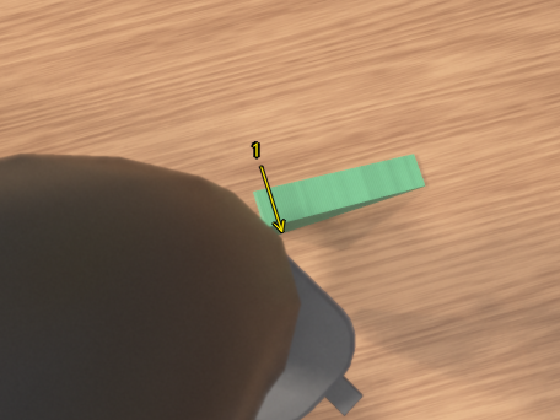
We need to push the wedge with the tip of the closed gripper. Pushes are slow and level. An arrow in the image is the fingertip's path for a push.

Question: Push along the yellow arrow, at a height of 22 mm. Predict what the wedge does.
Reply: It slides, and turns counterclockwise by about 35° (seen from above).

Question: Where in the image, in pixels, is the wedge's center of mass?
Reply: (321, 198)

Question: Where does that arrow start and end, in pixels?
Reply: From (261, 167) to (281, 231)
